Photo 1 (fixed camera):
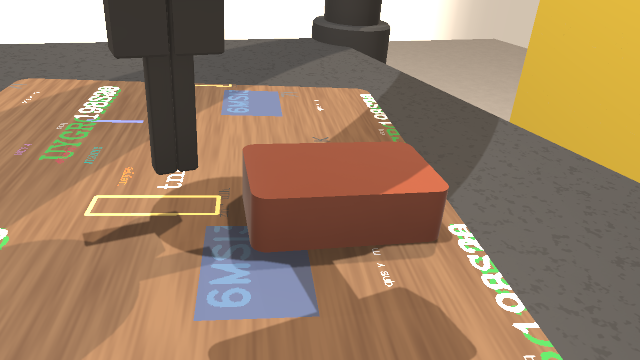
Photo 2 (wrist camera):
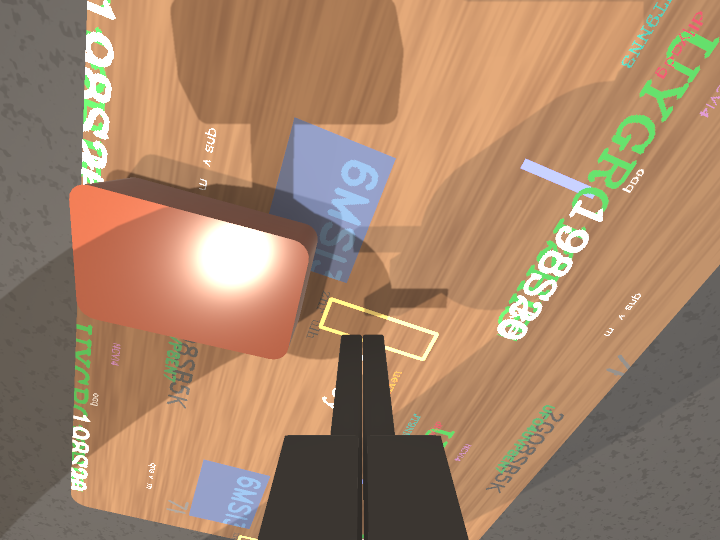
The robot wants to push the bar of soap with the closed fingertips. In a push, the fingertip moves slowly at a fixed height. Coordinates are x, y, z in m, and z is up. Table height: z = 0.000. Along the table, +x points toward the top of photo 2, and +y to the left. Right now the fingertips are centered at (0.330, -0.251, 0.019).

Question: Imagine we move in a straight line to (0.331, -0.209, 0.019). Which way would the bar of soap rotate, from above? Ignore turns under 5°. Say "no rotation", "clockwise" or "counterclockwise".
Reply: clockwise

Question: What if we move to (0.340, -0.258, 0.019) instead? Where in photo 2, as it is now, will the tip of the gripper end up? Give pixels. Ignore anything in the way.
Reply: (379, 321)

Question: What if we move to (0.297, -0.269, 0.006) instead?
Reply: (399, 382)

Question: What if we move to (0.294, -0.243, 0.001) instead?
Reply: (346, 380)

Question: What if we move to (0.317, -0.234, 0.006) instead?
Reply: (324, 349)
